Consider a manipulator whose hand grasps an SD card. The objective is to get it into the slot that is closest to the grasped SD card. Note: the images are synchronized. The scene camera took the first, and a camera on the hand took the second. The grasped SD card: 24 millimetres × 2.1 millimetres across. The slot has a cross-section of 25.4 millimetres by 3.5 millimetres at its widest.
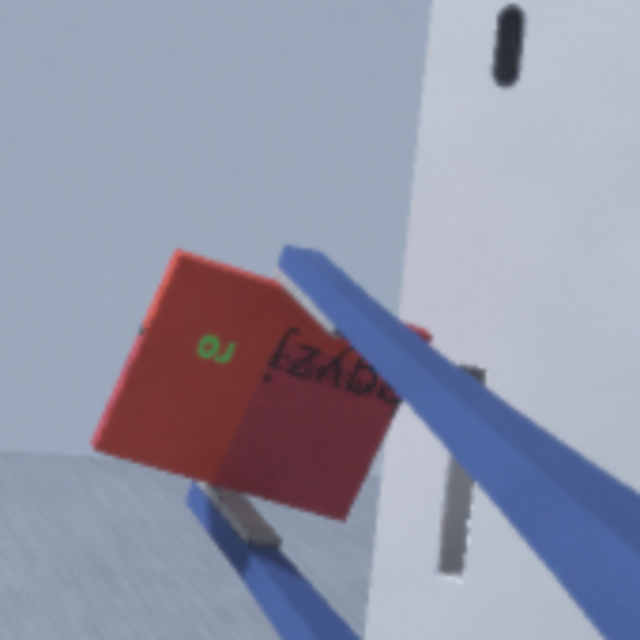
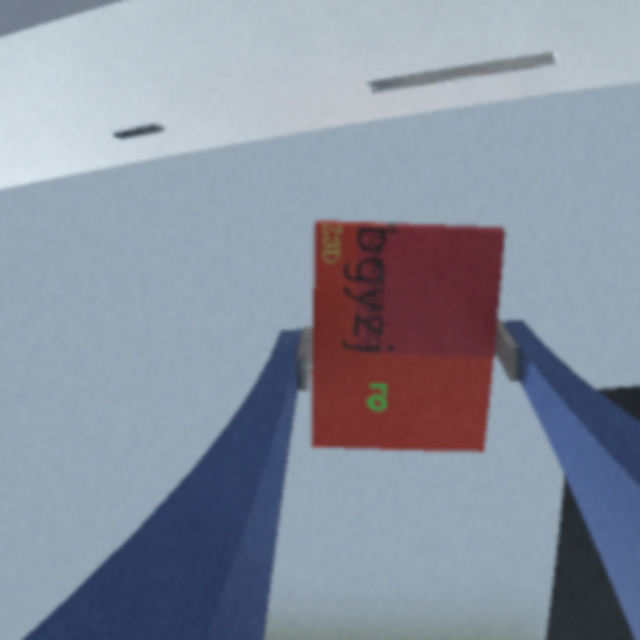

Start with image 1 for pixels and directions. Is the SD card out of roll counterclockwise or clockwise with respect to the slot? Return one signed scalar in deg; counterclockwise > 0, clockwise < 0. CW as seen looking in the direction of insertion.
-19
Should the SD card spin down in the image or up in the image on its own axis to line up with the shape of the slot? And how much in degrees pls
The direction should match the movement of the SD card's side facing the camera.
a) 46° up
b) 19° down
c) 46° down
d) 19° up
d
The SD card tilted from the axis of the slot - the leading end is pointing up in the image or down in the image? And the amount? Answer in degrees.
Down, 21°
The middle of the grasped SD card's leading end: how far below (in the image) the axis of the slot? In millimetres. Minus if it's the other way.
-6.4
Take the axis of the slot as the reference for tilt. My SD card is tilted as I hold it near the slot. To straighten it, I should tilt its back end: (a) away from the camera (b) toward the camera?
b
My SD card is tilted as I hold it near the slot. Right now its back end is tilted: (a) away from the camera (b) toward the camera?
a
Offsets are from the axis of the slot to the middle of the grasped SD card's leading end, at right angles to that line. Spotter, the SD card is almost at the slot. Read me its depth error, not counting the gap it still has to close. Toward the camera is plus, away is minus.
+4.4 mm
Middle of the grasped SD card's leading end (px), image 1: (386, 426)
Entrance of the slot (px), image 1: (461, 472)
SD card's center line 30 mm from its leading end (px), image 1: (150, 355)
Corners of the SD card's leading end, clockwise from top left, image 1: (428, 329), (434, 336), (345, 522), (339, 514)
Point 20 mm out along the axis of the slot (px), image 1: (366, 486)
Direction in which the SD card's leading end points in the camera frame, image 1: [0.88, 0.24, 0.41]
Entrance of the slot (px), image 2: (460, 72)
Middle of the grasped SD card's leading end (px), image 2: (410, 225)
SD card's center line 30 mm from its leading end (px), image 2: (398, 434)
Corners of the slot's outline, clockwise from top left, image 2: (366, 82), (552, 52), (556, 64), (375, 92)
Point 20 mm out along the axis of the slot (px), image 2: (470, 215)
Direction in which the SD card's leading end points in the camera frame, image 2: [0.02, -0.94, -0.34]
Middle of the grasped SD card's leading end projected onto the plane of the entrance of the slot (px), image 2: (403, 73)
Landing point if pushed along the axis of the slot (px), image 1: (485, 415)
